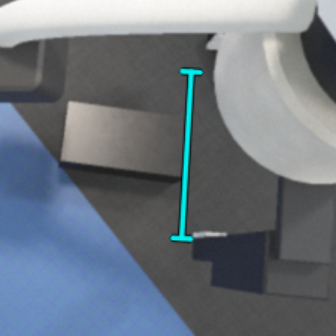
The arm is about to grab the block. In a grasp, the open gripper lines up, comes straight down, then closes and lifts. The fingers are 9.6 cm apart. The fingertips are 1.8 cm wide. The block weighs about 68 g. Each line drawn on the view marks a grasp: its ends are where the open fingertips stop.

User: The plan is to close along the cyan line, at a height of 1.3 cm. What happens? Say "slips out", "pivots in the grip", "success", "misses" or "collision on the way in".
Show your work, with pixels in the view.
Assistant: Open fingertips: (181, 238) and (191, 71)
Way in: clear.
The fingers overlap it by 2.1 cm from their tips.
Width at the pads: 3.2 cm
Once gripped, the pads press on it head-on.
Weight: about 68 g
Center of mass: (123, 144), 3.3 cm horizontally from the middle of where it's gripped
The pads can hold that.
Answer: success
